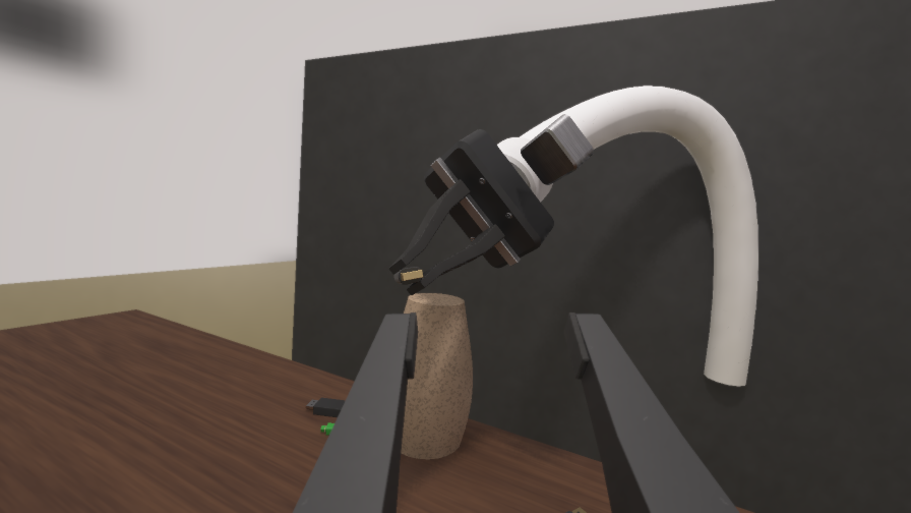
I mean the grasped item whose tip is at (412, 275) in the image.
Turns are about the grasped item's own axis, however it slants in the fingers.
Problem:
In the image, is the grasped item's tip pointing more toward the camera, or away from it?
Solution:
toward

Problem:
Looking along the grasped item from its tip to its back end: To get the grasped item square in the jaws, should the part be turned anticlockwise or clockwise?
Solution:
anticlockwise
